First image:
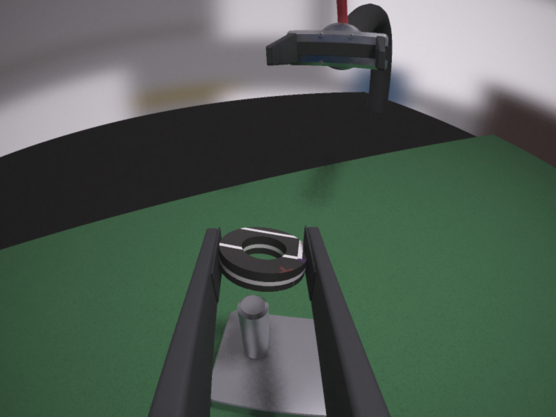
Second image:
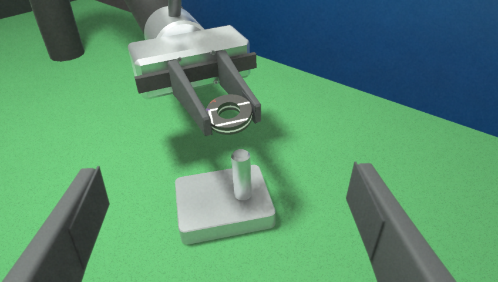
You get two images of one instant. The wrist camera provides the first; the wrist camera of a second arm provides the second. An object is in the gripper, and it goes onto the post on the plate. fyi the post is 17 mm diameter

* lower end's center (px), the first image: (262, 265)
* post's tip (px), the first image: (252, 304)
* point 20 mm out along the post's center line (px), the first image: (251, 280)
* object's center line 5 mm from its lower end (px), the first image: (263, 255)
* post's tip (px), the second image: (240, 153)
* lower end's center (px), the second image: (229, 117)
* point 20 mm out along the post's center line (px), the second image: (239, 135)
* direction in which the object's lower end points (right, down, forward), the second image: [0.07, 0.64, 0.77]
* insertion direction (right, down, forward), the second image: [0.04, 0.80, 0.60]
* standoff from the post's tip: 35.8 mm
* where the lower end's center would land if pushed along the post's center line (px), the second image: (232, 152)
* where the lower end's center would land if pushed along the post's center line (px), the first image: (263, 312)
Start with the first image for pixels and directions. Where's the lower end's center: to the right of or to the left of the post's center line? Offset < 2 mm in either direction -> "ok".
right
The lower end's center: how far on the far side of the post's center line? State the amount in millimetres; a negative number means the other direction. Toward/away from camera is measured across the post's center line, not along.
-5.5
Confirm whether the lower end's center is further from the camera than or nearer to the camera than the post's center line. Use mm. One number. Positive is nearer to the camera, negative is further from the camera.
5.5
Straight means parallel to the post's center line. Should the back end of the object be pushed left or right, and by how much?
Left, 7.2°
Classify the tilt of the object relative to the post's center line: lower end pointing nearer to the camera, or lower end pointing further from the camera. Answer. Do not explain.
nearer
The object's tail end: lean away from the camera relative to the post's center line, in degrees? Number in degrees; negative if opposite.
11.4
